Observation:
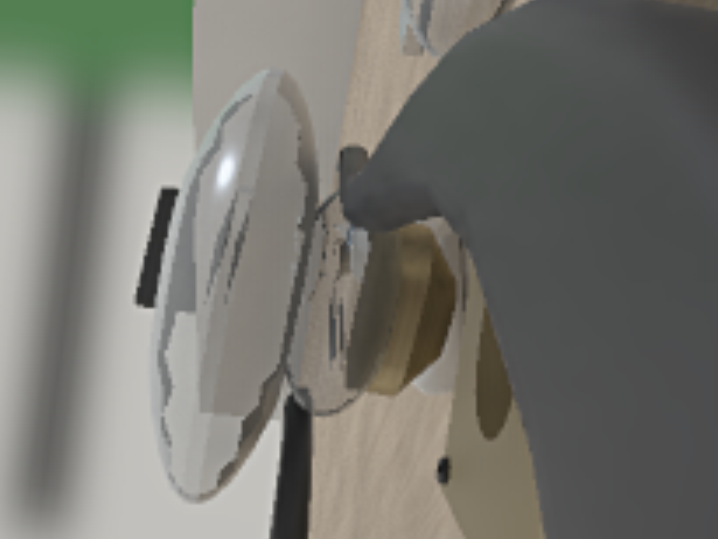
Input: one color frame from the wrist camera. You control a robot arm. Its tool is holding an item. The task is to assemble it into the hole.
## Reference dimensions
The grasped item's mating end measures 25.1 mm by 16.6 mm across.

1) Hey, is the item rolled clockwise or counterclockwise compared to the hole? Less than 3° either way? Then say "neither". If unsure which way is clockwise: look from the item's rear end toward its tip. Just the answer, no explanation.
Clockwise
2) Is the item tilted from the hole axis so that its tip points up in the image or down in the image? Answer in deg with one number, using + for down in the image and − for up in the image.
+5
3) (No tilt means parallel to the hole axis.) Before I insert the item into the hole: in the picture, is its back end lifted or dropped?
Lifted
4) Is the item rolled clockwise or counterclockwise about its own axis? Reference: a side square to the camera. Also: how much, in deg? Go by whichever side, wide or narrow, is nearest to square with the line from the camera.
Clockwise, 20°
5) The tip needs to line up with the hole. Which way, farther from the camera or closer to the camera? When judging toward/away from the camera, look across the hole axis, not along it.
Closer
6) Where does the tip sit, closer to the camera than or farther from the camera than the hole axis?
Farther
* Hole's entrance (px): (500, 331)
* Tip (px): (445, 319)
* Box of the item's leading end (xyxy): [434, 278, 457, 359]
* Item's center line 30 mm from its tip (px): (235, 278)
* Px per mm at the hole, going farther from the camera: 2.1
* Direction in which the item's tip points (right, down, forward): [0.98, 0.19, 0.03]
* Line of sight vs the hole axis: 75°
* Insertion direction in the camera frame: [0.99, 0.11, 0.02]
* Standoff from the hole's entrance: 5.0 mm
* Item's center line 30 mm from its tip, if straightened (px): (232, 296)
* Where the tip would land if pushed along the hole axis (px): (479, 322)
